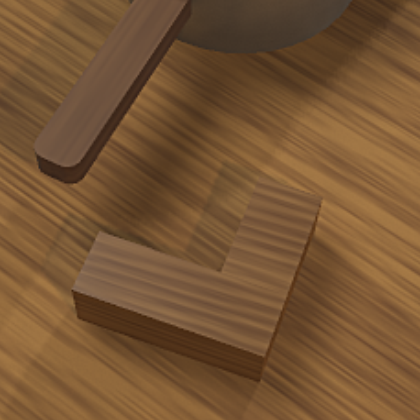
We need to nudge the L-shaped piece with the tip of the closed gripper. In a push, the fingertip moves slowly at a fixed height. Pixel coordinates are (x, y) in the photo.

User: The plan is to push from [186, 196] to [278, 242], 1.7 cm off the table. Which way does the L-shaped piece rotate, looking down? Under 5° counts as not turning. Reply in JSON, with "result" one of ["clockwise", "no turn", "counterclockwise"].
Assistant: {"result": "clockwise"}
